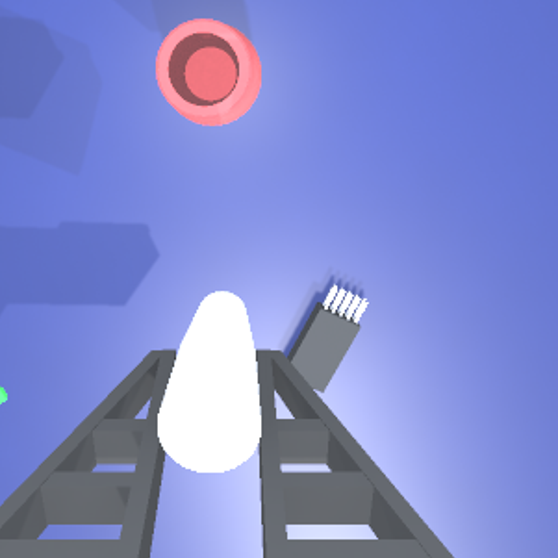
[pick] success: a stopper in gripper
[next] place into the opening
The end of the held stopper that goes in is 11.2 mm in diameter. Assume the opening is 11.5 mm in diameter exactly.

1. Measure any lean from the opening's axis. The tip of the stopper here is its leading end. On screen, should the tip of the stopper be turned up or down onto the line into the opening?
up
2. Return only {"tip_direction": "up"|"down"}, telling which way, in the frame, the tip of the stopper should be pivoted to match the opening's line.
{"tip_direction": "up"}
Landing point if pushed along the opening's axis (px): (222, 310)
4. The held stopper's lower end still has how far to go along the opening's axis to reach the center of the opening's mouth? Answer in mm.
Unclear when looking along the axis: roughly 0 to 7 mm. A side view would help.
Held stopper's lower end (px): (222, 314)
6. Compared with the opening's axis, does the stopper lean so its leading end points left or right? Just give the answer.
Right
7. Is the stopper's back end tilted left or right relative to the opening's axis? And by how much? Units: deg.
2 degrees left
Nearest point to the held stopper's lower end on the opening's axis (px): (203, 69)
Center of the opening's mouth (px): (203, 69)
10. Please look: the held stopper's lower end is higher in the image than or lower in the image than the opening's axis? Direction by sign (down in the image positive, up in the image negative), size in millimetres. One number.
41
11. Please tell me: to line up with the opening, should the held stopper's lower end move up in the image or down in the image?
Up
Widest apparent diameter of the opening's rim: 74 px
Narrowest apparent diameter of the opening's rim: 71 px
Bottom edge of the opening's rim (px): (204, 106)
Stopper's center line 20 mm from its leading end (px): (216, 362)
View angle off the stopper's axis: 20 degrees
